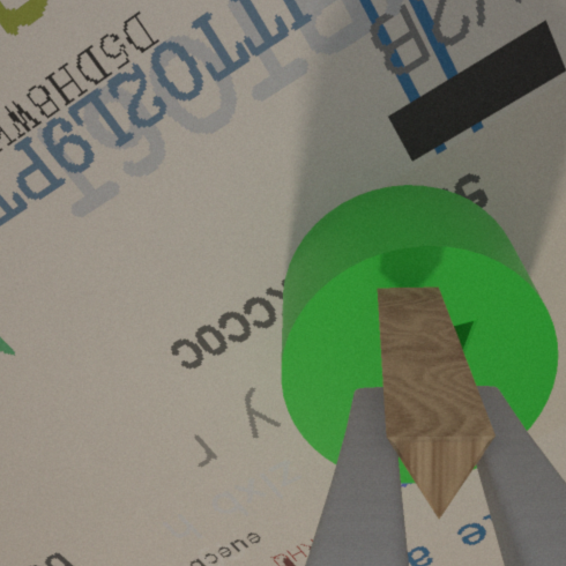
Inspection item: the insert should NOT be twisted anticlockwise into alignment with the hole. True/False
False

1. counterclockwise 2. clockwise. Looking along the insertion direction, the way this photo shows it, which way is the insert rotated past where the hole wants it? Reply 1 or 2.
2

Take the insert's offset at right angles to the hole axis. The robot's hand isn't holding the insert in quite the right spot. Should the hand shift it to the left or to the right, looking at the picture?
It should shift it to the right.

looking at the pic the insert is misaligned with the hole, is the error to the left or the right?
to the left

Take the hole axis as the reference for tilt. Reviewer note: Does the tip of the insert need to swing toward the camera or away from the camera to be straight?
The tip needs to swing 14° toward the camera.

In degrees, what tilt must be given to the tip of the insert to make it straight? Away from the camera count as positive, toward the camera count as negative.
-14°

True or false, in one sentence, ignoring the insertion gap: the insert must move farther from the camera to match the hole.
True, it must move farther from the camera.

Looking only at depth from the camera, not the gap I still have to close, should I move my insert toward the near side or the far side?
Toward the far side.
